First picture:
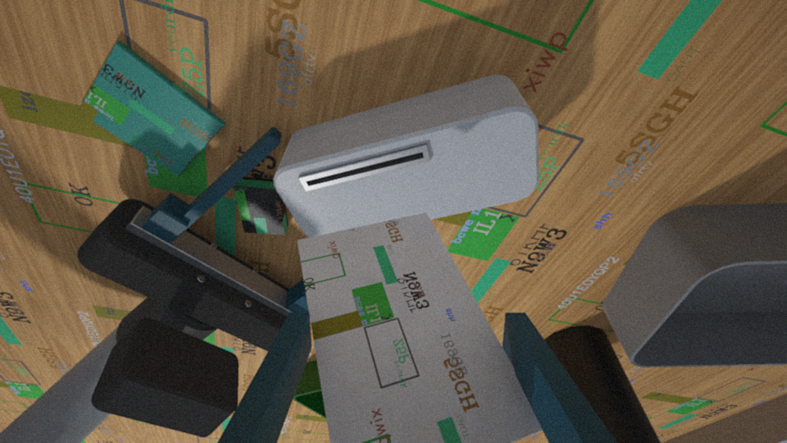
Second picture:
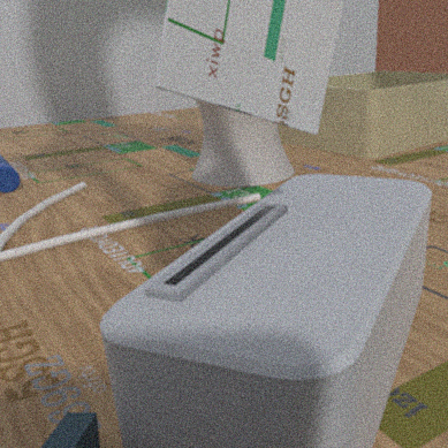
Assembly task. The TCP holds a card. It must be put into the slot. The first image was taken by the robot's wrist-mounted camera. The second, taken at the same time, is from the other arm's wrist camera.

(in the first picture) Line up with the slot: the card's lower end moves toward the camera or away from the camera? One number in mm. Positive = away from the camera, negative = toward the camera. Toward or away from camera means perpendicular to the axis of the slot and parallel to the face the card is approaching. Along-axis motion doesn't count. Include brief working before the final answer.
The first picture: tip at (364, 226), slot at (363, 169)
The second picture: tip at (251, 115), slot at (229, 238)
Let g be the gap along the axis, d the offset away from the first picture's camera, and s the offset to the right in the first picture
s ≈ 2.9 mm
In the first picture it looks 22.5 mm out along the axis: 0.56 g + 0.83 d - 0.01 s = 22.5
In the second picture it looks 26.7 mm out along the axis: 0.94 g - 0.27 d + 0.22 s = 26.7
Solving: g = 29.8 mm, d = 7.1 mm
Answer: -7.1

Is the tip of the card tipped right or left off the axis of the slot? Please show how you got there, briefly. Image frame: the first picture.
Tip at (364, 226)
50 mm back along its center line: (403, 334)
If it were straight, that would be at (354, 338)
The difference has a component of 49.1 px right
At about 3.25 px/mm, that's 49.1 / 3.25 = 15.1 mm
Its tail end leans asin(15.1 / 50) = 18° that way, so its tip points left
Answer: Left

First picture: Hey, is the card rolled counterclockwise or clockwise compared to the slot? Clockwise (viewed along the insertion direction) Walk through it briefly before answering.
Across its tip, its midline runs from (300, 239) to (423, 213)
Matched to the slot, that would run from (306, 251) to (421, 201)
So it's rolled about 16° clockwise
Answer: Clockwise
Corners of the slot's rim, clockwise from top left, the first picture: (305, 181), (422, 151), (424, 157), (308, 186)
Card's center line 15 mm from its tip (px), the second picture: (263, 44)
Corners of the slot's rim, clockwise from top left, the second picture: (162, 283), (266, 205), (276, 206), (175, 285)
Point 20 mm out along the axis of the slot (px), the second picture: (223, 158)
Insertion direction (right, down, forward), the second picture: [0.03, 0.91, 0.42]
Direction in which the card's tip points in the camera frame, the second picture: [-0.18, 0.96, 0.20]
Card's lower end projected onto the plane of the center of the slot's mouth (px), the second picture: (256, 241)
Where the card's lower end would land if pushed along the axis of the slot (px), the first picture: (368, 182)
